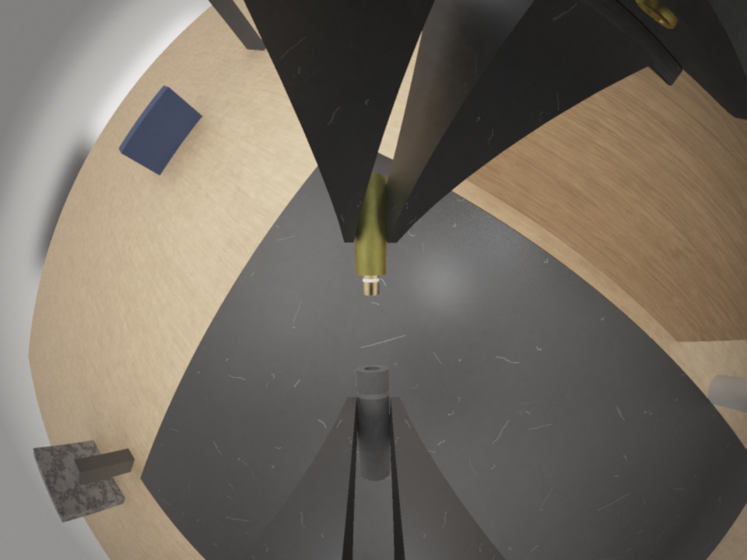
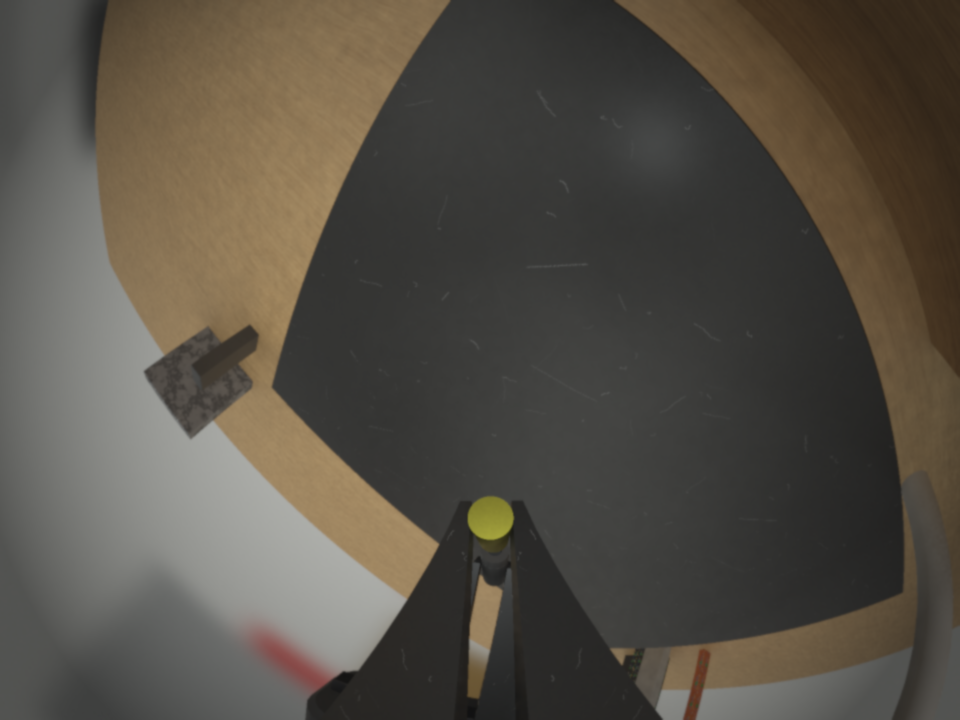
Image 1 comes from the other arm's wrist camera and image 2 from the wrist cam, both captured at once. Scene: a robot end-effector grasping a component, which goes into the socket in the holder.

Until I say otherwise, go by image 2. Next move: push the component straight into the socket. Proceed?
Not yet. Swing the component's back end 11 deg to the far side, pivoting on its tip. Move the component 4.5 mm to the far side. Then slide it straight in.
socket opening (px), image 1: (372,368)
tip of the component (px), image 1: (371,294)
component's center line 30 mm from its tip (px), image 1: (369,182)
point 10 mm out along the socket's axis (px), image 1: (371,334)
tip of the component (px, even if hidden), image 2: (494,541)
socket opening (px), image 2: (495,549)
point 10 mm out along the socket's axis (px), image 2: (495,539)
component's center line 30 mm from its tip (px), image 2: (490,519)
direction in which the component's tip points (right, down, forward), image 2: [0.06, 0.59, 0.80]
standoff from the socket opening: 21.3 mm
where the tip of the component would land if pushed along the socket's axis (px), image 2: (493,562)
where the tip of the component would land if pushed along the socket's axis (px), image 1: (373,372)

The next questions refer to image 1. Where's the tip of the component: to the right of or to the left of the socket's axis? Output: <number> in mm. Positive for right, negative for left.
0.4
